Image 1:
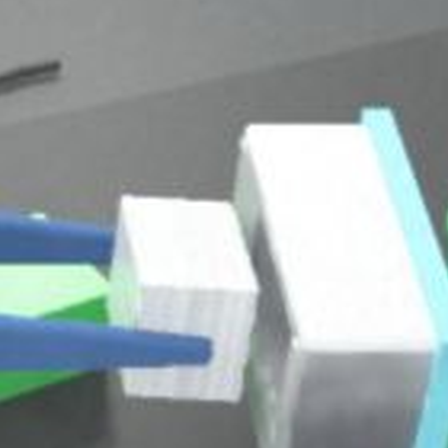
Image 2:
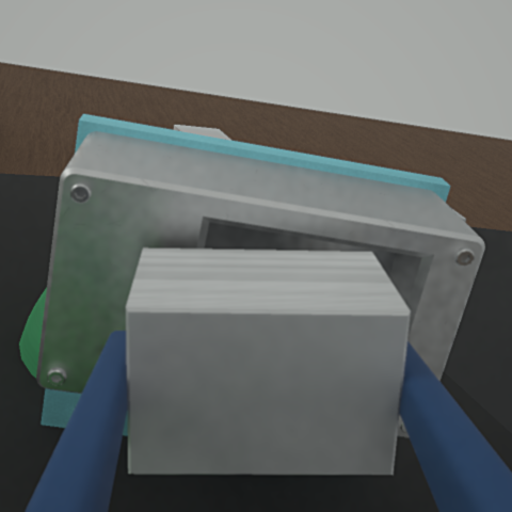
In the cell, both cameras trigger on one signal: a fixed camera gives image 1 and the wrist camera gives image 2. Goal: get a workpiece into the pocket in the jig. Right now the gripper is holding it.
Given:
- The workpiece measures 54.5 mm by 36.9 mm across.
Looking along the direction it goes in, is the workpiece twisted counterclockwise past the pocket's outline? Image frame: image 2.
Yes.
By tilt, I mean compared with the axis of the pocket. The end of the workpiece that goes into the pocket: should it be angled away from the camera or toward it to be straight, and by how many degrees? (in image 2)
Toward the camera, 4°
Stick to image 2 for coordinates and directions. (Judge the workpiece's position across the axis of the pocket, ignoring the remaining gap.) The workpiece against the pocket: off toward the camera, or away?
toward the camera
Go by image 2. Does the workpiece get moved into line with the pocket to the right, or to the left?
right
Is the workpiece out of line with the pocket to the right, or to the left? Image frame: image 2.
left
